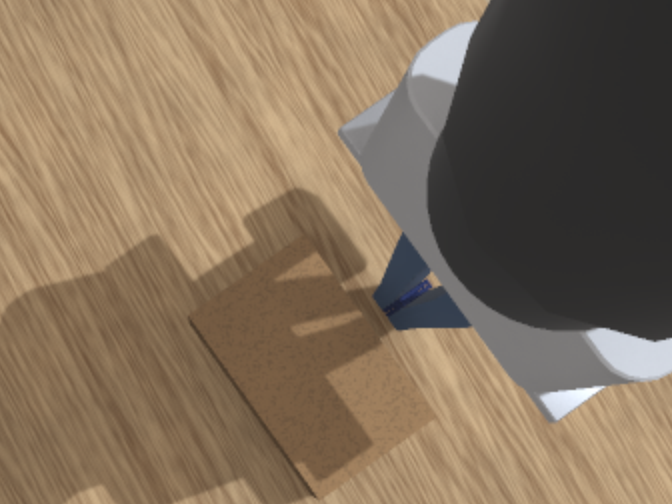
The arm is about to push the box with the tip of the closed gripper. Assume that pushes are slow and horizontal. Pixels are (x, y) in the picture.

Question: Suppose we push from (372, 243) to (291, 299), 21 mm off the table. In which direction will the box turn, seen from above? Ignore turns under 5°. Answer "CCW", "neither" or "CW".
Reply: CCW
